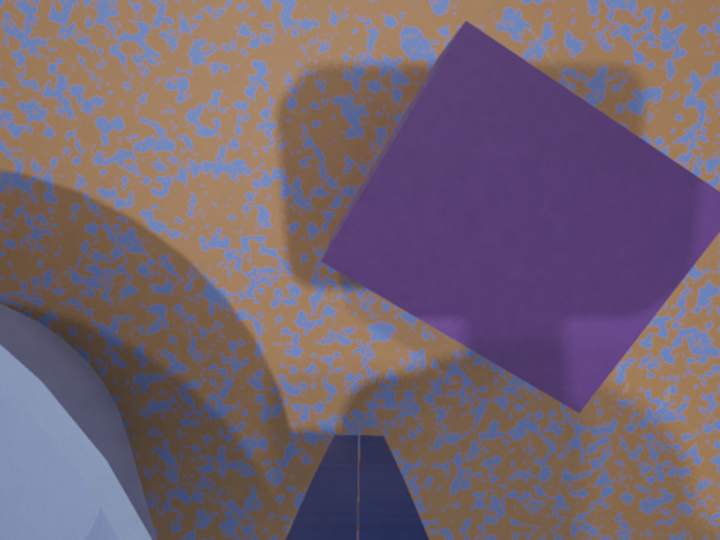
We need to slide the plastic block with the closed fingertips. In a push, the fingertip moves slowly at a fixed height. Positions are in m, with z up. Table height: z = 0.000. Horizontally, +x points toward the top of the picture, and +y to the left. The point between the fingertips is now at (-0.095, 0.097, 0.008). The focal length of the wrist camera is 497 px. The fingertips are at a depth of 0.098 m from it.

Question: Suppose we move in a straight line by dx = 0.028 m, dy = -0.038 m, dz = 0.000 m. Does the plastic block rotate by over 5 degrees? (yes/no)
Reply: yes
